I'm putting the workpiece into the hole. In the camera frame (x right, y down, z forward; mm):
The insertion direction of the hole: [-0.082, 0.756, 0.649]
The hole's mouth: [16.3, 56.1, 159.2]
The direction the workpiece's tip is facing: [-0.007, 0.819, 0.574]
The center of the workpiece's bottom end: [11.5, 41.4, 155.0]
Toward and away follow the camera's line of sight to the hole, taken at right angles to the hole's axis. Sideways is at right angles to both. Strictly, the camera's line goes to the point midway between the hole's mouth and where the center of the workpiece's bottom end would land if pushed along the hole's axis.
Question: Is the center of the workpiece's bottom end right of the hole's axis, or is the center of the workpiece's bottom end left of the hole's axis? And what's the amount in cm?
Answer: left, 0.75 cm

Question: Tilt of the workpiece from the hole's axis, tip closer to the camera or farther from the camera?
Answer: closer

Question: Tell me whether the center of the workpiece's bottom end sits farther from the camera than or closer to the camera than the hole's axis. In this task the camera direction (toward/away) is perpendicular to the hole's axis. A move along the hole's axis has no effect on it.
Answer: farther

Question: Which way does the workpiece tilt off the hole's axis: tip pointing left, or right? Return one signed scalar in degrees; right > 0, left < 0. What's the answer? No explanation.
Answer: +6
